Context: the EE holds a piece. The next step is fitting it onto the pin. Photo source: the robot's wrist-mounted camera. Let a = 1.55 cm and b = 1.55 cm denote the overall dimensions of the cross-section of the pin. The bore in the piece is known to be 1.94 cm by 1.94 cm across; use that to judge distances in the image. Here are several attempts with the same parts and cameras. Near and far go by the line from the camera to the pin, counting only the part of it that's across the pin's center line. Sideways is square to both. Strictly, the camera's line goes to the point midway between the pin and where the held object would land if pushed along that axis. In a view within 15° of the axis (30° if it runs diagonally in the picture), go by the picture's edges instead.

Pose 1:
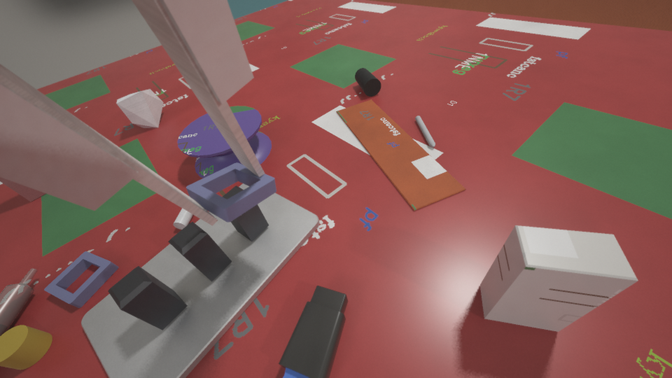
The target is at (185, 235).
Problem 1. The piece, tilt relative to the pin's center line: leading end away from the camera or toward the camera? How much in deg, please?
Toward, 4 degrees

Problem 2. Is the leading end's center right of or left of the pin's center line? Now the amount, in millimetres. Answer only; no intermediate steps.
Right, 30 mm

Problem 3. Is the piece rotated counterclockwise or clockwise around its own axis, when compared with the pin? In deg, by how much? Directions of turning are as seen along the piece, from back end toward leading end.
Counterclockwise, 3 degrees

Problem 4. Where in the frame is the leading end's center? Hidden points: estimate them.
(234, 195)

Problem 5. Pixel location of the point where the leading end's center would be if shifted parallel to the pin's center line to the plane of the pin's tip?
(248, 218)

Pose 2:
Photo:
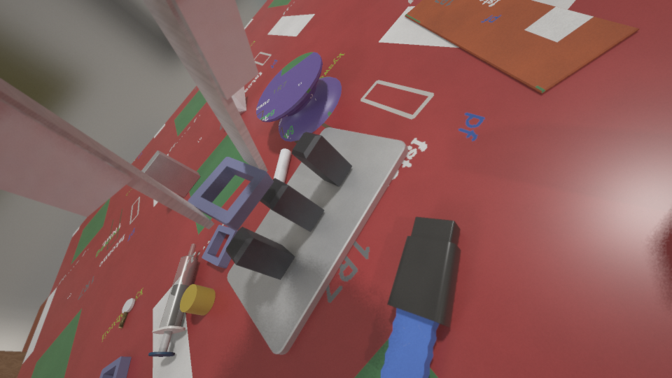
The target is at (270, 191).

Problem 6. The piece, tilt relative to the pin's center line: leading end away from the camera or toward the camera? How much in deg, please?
Away, 18 degrees

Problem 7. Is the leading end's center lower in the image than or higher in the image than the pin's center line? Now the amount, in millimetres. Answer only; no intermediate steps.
Lower, 11 mm

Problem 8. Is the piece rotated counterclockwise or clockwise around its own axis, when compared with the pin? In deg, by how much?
Counterclockwise, 9 degrees

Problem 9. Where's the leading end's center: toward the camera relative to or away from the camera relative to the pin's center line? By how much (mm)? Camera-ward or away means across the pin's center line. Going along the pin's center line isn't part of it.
Away, 1 mm

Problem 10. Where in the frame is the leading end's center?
(235, 195)

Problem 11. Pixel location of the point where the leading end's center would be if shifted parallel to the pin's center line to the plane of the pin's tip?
(259, 208)

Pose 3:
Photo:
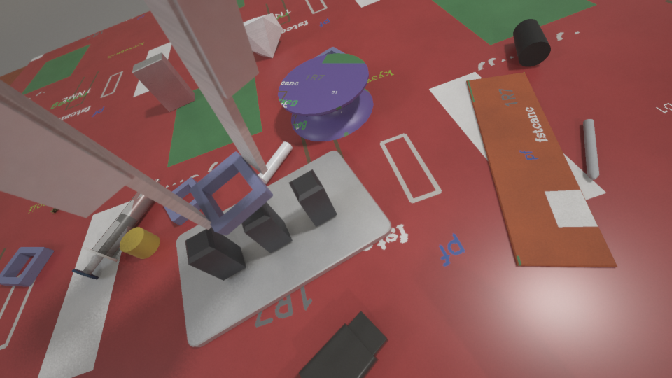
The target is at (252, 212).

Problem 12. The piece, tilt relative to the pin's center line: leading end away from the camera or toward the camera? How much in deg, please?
Away, 9 degrees

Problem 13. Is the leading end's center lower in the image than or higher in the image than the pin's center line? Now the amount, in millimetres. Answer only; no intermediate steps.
Higher, 1 mm

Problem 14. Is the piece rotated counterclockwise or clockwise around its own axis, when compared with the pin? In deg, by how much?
Counterclockwise, 10 degrees

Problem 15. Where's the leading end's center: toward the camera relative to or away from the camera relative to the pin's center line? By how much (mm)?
Away, 3 mm

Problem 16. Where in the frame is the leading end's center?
(235, 195)

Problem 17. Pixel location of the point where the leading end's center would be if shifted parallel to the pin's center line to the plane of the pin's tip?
(250, 209)

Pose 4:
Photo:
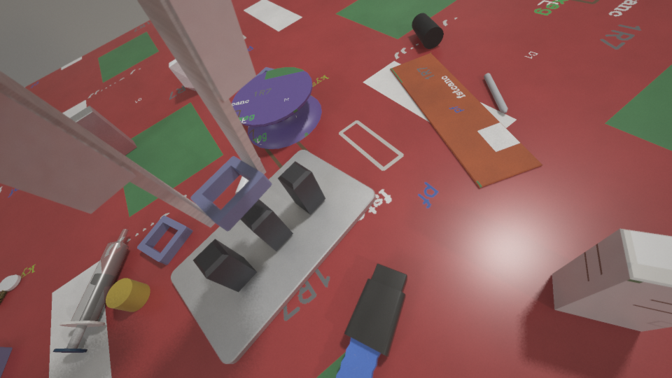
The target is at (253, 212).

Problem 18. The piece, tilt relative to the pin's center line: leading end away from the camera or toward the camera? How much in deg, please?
Toward, 7 degrees

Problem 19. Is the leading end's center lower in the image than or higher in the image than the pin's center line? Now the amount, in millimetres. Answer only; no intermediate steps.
0 mm

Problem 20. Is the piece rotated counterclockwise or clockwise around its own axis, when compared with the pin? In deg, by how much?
Counterclockwise, 3 degrees

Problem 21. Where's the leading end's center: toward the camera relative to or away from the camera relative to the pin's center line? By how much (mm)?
Toward, 3 mm

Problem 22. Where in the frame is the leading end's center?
(235, 195)

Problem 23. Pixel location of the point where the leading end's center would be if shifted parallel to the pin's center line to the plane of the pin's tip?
(256, 215)

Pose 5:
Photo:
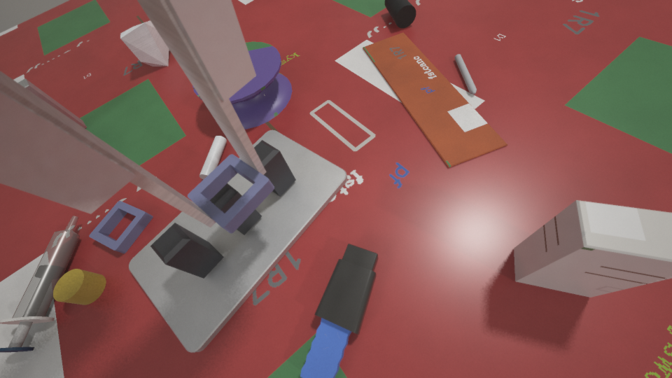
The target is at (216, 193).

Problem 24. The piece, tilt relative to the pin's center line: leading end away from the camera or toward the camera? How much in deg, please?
0 degrees

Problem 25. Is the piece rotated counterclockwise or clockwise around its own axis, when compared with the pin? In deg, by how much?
Counterclockwise, 1 degree

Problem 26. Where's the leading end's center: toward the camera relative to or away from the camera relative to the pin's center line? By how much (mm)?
Toward, 14 mm

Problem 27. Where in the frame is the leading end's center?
(235, 195)

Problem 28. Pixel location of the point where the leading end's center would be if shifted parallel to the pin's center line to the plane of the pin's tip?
(240, 200)

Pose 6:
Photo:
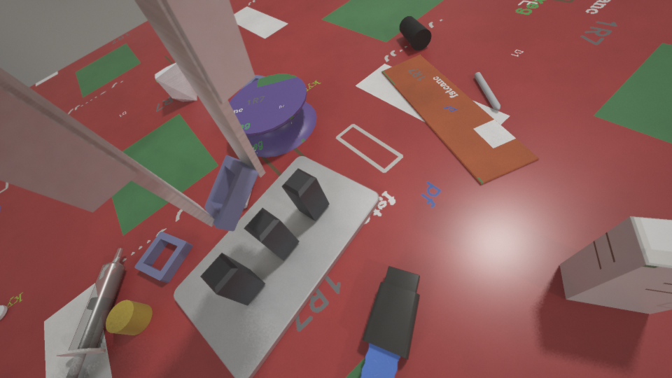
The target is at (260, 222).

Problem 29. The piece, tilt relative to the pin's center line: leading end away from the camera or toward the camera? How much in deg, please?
Toward, 21 degrees

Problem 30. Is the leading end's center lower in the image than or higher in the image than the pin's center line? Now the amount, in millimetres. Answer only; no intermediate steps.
Higher, 3 mm

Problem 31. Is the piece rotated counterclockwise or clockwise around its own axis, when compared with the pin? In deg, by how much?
Clockwise, 2 degrees

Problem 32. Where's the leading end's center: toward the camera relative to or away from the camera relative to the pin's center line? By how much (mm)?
Away, 4 mm

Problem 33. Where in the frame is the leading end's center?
(237, 193)

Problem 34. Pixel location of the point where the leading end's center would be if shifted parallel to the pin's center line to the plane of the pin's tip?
(259, 215)

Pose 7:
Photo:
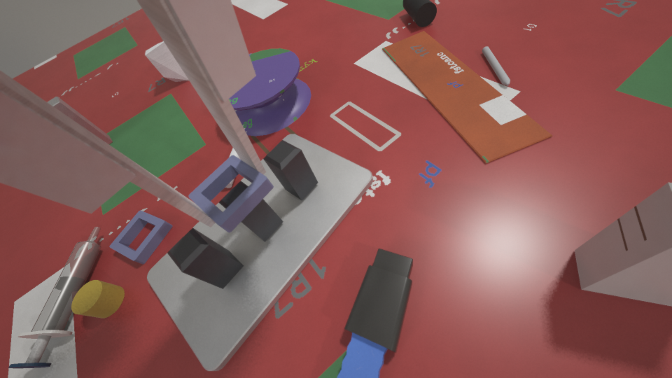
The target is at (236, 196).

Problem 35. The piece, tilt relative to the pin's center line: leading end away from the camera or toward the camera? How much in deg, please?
0 degrees

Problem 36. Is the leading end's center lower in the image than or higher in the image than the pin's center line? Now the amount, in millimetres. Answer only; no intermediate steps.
0 mm

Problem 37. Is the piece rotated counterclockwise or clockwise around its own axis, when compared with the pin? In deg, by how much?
0 degrees

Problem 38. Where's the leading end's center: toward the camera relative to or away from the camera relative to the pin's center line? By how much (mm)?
0 mm

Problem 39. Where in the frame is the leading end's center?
(235, 195)

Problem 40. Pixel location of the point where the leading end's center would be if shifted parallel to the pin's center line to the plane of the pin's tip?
(236, 196)

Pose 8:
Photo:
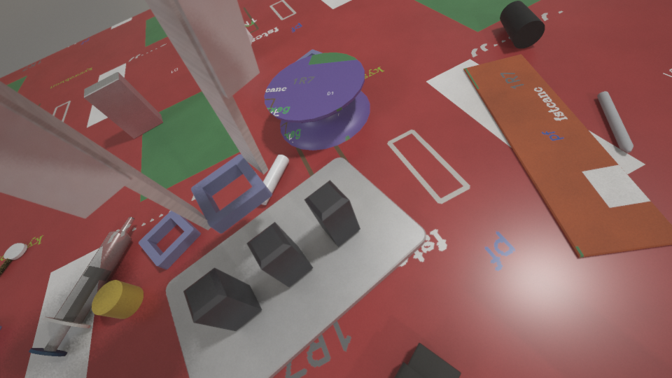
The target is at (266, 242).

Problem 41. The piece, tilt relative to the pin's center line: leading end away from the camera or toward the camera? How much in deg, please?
0 degrees

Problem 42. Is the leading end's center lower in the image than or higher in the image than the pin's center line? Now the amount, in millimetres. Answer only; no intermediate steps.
Higher, 6 mm

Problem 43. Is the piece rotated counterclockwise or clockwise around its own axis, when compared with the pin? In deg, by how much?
Counterclockwise, 1 degree

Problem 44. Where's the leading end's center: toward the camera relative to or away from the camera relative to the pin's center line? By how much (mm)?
Away, 32 mm

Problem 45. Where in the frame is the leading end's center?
(235, 195)

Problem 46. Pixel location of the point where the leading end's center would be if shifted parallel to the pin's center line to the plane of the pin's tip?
(237, 197)
